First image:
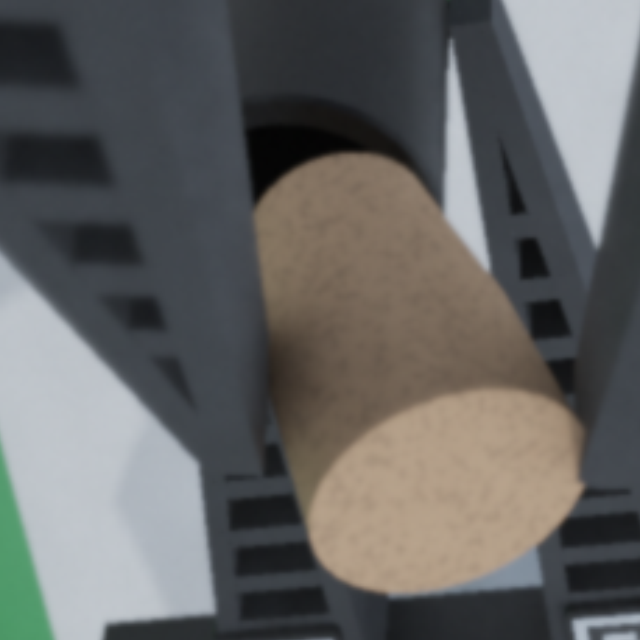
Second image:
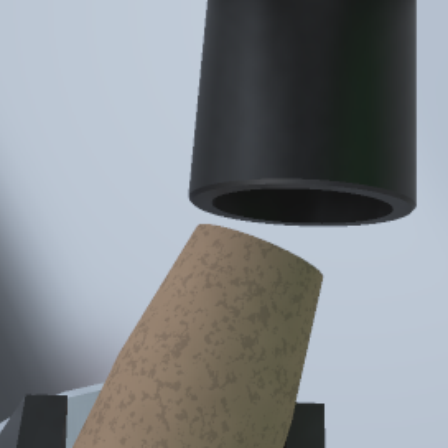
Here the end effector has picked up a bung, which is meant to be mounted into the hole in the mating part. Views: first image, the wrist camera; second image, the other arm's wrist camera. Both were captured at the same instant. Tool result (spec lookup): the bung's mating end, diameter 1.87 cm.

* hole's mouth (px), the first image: [295, 224]
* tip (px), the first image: [338, 231]
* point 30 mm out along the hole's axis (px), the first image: [261, 502]
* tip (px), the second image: [259, 252]
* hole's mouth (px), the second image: [302, 207]
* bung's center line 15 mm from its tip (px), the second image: [202, 394]
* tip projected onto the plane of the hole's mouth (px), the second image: [262, 210]
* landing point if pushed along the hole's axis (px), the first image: [342, 194]
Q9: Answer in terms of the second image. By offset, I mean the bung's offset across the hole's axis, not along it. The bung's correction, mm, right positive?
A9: 4.4 mm
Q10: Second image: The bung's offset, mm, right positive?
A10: -4.4 mm
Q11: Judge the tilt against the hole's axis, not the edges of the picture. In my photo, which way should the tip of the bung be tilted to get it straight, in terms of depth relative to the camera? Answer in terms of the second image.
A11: Toward the camera
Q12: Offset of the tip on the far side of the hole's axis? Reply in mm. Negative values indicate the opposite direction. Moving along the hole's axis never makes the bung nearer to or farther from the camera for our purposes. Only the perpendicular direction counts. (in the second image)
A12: 2.5
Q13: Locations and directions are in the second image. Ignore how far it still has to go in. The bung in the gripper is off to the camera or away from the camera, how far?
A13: Away from the camera, 2.5 mm.
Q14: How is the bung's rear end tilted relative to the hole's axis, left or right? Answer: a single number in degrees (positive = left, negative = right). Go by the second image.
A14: 19
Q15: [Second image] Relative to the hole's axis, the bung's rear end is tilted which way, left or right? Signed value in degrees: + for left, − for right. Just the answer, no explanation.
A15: 19
